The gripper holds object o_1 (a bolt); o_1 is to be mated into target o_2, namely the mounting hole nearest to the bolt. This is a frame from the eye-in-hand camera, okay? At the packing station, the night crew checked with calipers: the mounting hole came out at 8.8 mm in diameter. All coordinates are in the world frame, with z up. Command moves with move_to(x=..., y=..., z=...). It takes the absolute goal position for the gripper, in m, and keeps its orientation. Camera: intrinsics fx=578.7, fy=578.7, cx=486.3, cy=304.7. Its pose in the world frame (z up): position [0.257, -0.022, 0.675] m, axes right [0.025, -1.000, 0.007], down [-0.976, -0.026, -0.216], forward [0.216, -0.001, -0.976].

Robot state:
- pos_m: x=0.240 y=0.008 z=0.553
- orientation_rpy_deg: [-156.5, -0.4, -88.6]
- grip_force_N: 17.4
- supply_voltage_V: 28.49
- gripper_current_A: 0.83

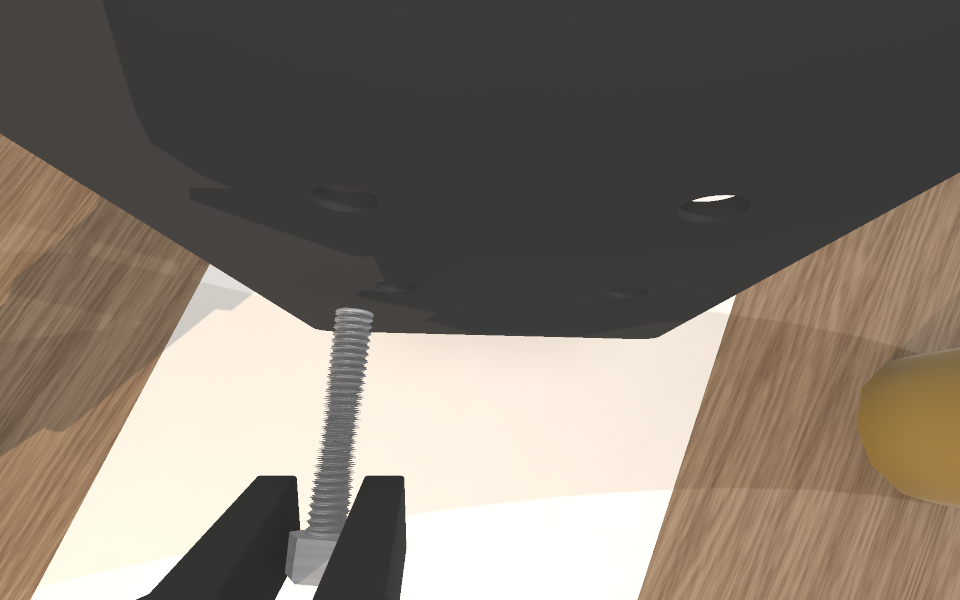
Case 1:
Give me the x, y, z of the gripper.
x=0.240 y=0.008 z=0.553
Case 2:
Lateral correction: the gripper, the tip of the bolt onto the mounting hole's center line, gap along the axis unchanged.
move_to(x=0.240, y=-0.001, z=0.558)
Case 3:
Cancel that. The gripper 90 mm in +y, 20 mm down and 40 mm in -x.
move_to(x=0.200, y=0.098, z=0.533)
